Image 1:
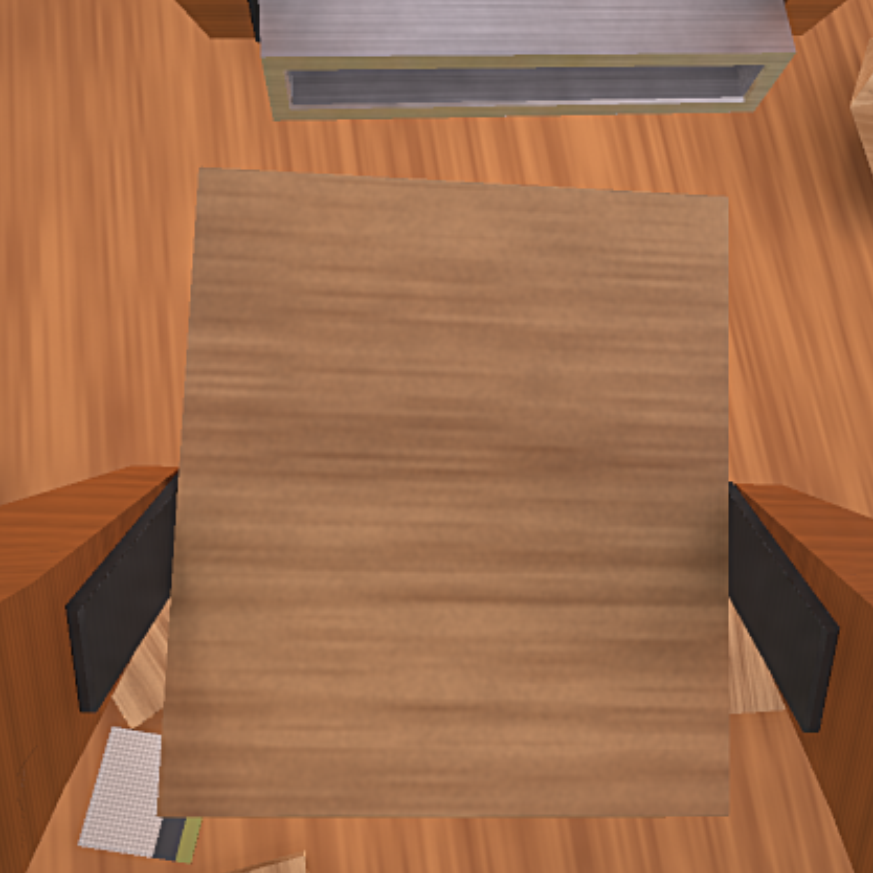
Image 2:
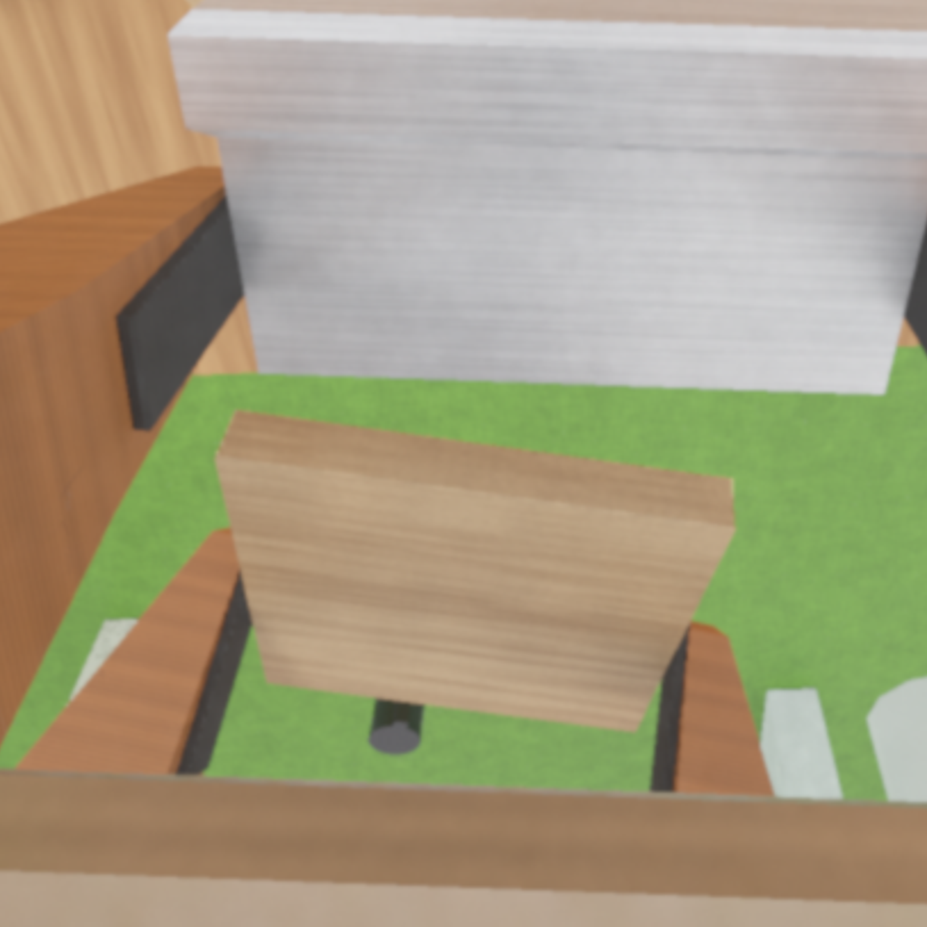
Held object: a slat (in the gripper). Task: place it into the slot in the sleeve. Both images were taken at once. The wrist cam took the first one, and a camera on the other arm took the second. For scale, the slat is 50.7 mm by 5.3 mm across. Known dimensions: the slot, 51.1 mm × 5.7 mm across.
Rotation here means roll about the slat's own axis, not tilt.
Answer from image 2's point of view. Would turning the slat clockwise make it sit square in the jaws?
Yes

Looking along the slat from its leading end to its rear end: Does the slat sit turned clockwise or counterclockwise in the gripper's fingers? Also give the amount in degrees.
Counterclockwise, 4 deg

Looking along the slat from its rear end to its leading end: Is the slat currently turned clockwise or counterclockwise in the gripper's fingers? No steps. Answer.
Clockwise

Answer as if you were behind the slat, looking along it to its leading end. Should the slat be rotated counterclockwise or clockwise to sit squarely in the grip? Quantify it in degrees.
Counterclockwise, 4 deg
